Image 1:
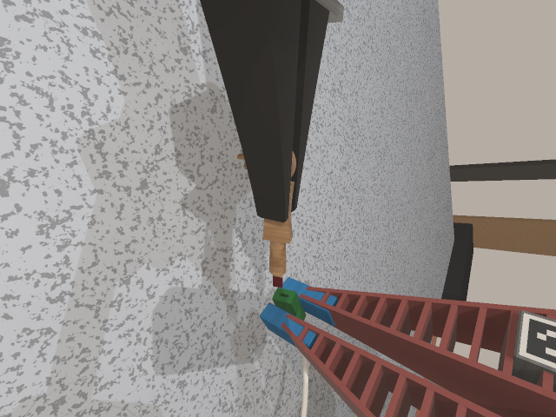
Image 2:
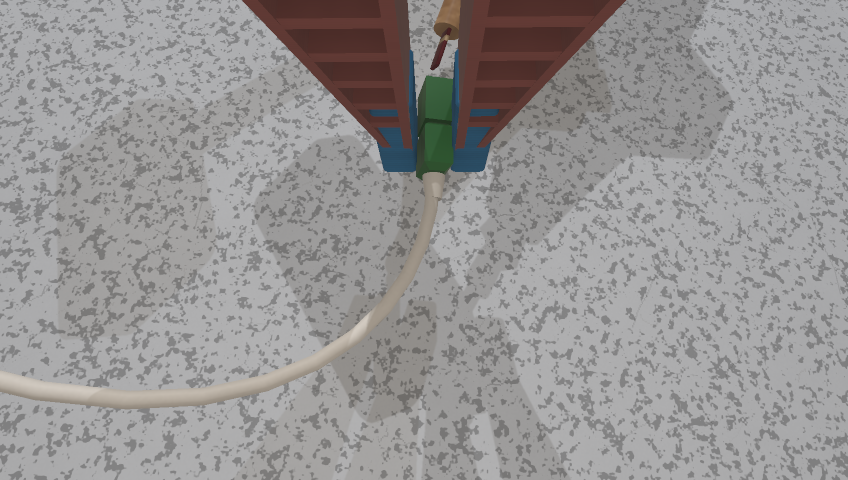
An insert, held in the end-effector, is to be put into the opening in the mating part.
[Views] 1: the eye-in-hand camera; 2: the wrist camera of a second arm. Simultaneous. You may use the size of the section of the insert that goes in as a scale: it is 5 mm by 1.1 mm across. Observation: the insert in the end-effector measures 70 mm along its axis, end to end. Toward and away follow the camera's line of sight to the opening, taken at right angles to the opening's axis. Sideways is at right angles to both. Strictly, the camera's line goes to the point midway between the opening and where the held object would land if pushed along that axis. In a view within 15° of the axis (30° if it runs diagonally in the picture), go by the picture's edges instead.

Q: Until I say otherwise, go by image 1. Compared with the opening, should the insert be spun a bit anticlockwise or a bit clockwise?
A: clockwise
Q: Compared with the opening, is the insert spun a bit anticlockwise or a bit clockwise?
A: anticlockwise
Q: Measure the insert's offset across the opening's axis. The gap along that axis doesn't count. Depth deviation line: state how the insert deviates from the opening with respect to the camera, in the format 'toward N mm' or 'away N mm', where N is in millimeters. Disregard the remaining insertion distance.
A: away 1.0 mm
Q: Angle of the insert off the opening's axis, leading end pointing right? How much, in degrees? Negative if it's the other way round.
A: -19
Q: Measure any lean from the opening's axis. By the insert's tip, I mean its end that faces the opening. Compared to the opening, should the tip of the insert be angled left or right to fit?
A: Right.
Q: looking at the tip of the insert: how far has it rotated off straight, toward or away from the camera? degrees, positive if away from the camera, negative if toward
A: -3°
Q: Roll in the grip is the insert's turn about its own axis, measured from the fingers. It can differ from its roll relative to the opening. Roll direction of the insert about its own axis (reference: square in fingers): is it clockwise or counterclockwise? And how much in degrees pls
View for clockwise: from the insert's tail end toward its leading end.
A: counterclockwise, 9 deg
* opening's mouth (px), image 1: [284, 295]
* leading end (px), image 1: [277, 286]
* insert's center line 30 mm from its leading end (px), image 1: [277, 236]
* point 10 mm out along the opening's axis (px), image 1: [278, 283]
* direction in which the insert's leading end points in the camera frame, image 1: [0.00, 0.89, 0.46]
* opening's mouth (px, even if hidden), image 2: [435, 88]
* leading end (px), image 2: [434, 67]
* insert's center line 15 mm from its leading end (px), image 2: [452, 16]
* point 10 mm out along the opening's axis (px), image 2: [435, 54]
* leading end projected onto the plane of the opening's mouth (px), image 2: [434, 91]
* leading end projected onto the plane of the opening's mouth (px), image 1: [281, 294]
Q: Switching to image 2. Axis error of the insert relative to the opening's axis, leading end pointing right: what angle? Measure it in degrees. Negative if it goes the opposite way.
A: -18
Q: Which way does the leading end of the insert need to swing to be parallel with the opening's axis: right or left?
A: right
